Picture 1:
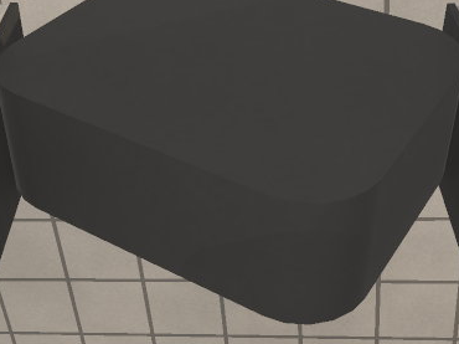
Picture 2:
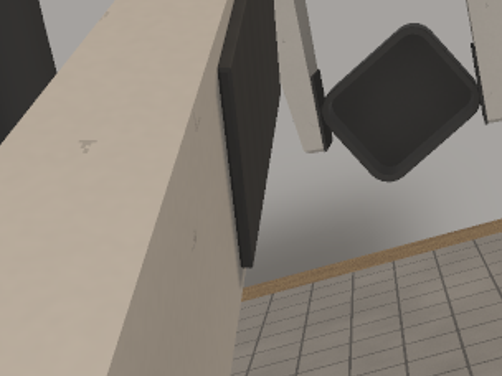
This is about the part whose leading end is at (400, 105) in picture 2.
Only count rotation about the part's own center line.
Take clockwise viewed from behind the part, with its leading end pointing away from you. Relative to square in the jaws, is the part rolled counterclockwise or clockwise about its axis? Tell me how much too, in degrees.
32° clockwise
